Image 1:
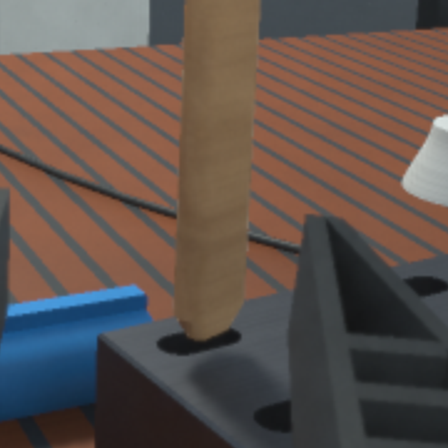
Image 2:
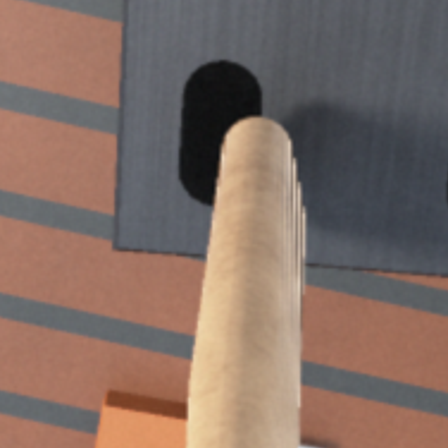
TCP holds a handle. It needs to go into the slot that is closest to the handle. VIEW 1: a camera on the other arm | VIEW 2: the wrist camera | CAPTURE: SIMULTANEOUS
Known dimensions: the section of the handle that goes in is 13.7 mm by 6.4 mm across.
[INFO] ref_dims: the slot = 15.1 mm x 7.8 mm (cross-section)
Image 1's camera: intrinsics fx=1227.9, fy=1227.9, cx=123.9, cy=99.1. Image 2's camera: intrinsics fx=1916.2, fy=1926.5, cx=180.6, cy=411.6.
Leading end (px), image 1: [208, 330]
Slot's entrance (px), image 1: [199, 340]
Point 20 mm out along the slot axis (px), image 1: [204, 224]
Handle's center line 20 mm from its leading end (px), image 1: [213, 210]
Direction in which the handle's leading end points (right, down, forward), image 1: [-0.03, 0.97, 0.25]
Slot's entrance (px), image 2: [219, 134]
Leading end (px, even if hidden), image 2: [265, 170]
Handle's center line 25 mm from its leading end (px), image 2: [257, 277]
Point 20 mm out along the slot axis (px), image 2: [208, 213]
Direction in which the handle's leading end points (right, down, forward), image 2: [0.07, -0.47, 0.88]
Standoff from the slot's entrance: 4.1 mm
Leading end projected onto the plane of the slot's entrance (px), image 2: [267, 155]
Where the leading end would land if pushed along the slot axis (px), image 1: [206, 354]
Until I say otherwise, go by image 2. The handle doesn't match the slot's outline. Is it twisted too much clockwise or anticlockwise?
anticlockwise
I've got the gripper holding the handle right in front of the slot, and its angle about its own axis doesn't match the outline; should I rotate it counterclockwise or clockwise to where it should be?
Rotate it 16° clockwise.
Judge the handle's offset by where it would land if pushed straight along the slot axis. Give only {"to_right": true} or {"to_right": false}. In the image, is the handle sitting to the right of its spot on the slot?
{"to_right": true}
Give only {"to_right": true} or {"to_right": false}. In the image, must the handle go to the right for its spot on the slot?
{"to_right": false}
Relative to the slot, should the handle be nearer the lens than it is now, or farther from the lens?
Nearer
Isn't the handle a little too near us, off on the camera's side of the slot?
No
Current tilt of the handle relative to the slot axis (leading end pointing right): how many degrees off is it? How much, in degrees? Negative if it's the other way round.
0
